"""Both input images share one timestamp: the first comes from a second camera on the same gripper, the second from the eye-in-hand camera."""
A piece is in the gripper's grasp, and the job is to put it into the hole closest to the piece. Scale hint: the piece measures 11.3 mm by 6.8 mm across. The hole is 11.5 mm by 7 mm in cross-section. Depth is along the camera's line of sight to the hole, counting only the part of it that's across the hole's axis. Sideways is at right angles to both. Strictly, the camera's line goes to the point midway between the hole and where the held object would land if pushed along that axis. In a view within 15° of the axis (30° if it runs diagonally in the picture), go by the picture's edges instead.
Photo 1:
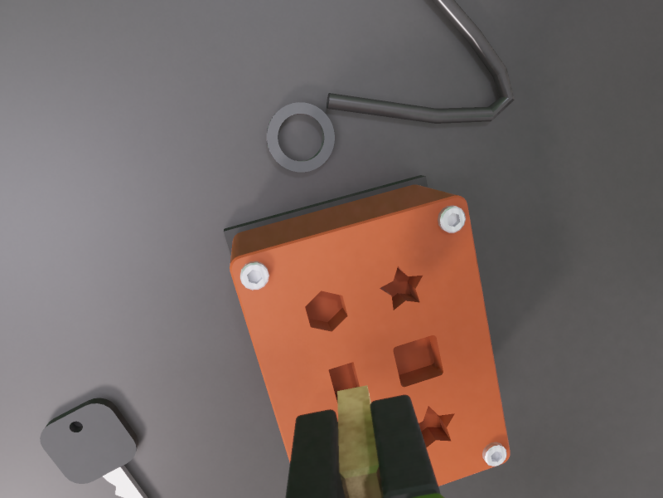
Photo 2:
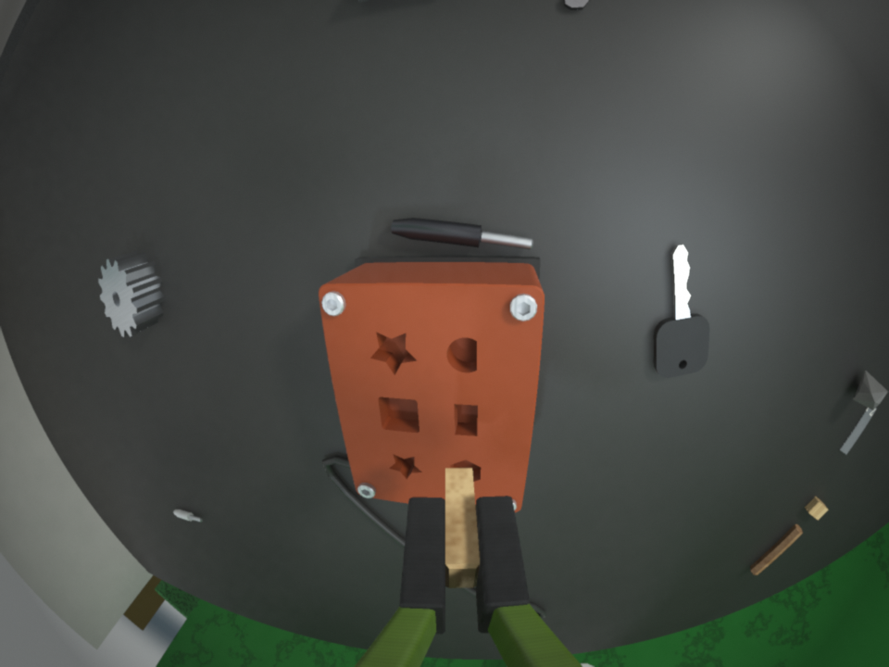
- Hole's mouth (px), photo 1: (345, 384)
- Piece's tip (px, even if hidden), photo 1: (357, 409)
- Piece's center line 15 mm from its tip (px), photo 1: (361, 449)
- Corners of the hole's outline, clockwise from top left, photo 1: (328, 369), (353, 361), (362, 398), (338, 406)
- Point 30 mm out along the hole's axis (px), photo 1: (374, 453)
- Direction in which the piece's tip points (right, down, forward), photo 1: [0.00, -0.20, 0.98]
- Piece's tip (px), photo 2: (458, 480)
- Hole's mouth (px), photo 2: (465, 420)
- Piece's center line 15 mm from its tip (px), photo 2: (459, 526)
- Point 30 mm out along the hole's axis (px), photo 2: (450, 492)
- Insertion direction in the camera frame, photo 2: [0.17, -0.36, 0.92]
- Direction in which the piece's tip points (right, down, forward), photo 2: [0.00, -0.42, 0.91]
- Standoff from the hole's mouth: 20.7 mm
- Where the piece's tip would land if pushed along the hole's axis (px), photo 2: (467, 434)
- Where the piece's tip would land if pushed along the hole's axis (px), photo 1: (339, 367)
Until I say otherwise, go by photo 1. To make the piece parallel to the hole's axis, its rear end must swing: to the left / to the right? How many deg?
9° right
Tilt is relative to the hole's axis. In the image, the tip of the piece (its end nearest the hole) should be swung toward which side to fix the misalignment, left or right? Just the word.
left
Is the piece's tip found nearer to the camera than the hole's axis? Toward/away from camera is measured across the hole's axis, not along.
Yes
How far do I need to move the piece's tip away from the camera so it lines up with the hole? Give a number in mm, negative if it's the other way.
5.3
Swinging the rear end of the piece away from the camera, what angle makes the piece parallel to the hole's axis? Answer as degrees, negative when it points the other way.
4
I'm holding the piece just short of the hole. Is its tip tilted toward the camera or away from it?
Away from the camera.
